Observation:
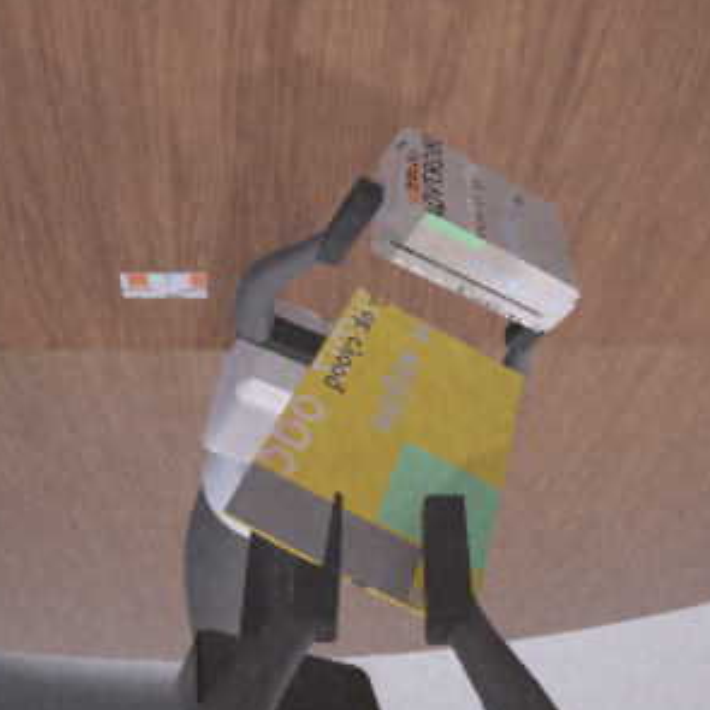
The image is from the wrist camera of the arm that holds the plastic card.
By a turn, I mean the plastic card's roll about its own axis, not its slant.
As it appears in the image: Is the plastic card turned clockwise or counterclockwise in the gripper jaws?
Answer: clockwise
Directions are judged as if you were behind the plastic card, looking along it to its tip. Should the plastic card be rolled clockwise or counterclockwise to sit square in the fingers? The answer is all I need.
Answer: counterclockwise
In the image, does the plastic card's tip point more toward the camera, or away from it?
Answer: away
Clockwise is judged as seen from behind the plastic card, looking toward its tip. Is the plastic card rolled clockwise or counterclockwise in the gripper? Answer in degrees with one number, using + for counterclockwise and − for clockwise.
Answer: -21.4
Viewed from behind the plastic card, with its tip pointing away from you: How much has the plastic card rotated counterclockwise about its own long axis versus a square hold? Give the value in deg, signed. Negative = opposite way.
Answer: -21.4
